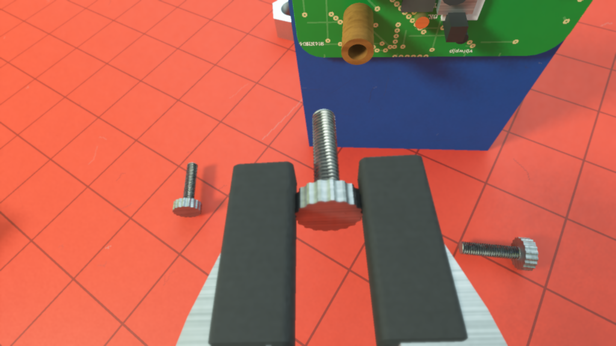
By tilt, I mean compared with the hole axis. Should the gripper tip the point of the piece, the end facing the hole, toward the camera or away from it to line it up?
Toward the camera
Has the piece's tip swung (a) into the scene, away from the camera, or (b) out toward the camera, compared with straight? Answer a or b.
a
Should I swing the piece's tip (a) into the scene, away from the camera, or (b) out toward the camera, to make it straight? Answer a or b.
b
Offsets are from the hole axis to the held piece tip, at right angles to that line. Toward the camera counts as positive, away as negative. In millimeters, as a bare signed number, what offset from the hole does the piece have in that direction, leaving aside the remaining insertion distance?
5.4
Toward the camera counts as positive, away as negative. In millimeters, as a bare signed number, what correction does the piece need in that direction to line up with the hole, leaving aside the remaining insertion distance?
-5.4
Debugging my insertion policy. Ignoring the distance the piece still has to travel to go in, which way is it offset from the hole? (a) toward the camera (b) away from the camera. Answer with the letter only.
a
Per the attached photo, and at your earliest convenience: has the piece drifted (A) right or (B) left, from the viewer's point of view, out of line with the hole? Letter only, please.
B
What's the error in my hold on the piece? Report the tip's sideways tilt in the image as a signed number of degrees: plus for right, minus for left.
-6°
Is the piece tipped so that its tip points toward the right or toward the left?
Its tip points toward the left.
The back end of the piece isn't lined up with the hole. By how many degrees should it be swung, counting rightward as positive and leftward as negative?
-6°
